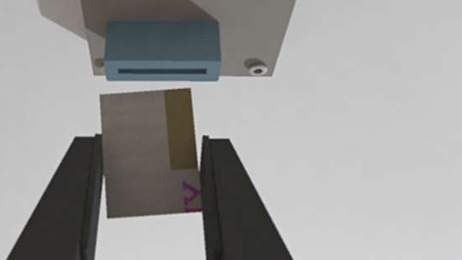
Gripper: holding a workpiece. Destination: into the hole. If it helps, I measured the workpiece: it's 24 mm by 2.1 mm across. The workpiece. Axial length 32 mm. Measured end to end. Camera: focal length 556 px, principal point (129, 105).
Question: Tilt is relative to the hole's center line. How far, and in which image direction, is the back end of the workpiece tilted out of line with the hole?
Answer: 5.3° to the right
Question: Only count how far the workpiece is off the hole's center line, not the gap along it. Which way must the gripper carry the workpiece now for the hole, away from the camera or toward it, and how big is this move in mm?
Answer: Away from the camera, 4 mm.
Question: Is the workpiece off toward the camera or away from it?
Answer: toward
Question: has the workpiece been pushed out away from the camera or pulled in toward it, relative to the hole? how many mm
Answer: pulled in toward the camera, 4 mm
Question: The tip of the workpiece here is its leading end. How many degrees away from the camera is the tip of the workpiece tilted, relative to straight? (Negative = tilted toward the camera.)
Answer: -19.4°
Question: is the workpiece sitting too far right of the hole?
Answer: no
